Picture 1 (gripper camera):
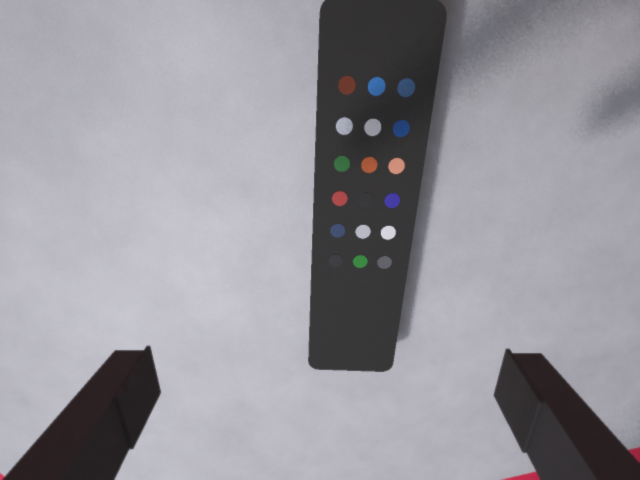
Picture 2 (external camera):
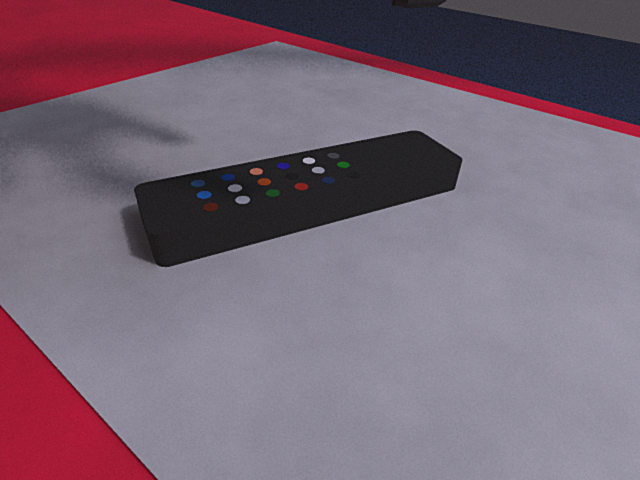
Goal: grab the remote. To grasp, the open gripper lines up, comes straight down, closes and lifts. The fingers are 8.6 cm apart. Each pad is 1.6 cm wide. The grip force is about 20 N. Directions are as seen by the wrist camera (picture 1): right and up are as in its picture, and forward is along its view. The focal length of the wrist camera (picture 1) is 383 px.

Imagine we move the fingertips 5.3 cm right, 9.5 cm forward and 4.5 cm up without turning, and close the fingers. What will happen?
A finger hits the remote on the way in.
